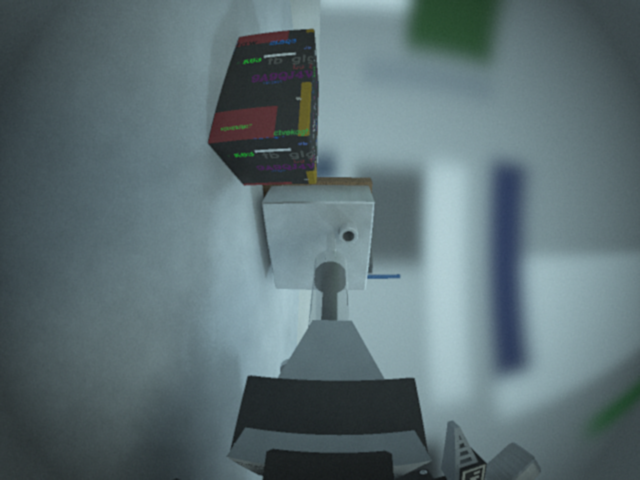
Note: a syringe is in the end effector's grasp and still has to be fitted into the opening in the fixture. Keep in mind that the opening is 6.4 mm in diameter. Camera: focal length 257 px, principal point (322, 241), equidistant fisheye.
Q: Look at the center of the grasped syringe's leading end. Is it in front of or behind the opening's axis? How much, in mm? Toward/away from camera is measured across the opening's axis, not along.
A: In front, 2 mm

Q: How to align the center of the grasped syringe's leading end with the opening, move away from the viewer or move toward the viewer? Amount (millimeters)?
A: Away, 2 mm

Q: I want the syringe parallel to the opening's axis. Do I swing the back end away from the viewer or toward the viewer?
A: Toward

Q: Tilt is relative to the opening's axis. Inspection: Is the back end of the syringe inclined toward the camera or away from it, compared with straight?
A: The back end is inclined 1.9° away from the camera.

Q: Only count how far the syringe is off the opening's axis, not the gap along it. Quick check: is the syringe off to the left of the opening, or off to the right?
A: It's off to the left.

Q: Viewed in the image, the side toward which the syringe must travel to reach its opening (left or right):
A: Right

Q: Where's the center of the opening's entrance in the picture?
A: (348, 236)

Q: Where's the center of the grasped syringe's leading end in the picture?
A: (331, 234)

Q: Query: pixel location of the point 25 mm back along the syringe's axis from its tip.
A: (330, 266)

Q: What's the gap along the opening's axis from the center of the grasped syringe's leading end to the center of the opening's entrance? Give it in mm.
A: 1 mm

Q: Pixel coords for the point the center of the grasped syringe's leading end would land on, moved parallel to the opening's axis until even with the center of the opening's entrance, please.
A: (331, 234)

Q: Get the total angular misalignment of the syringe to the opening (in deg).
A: 1.9°
